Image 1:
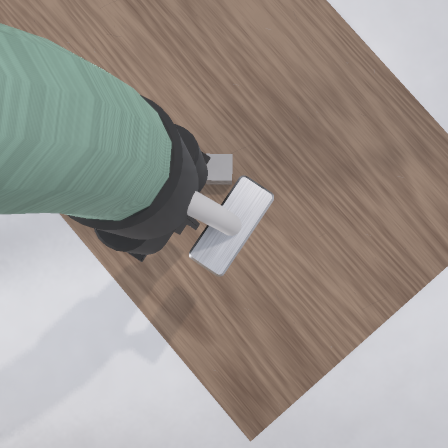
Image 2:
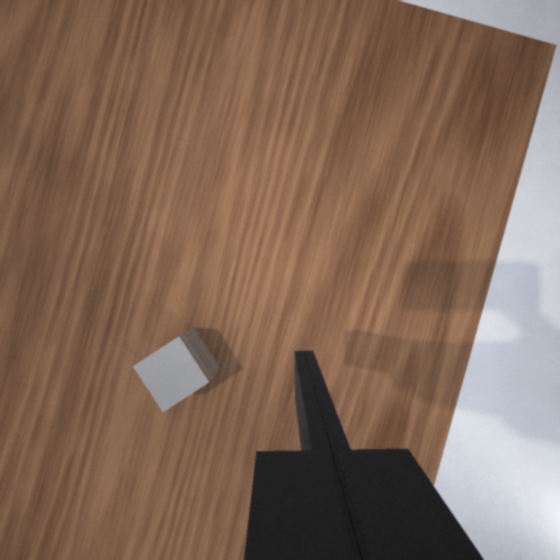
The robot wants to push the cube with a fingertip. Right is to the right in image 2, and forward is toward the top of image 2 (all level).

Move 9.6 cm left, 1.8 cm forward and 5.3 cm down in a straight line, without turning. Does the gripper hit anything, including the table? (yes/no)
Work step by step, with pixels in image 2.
Path of the gripper's tip: [303, 374] to [133, 315]
Height above the table: 6.1 cm to 0.9 cm
After 6.7 cm, a finger hits the cube at [182, 351].
Answer: yes
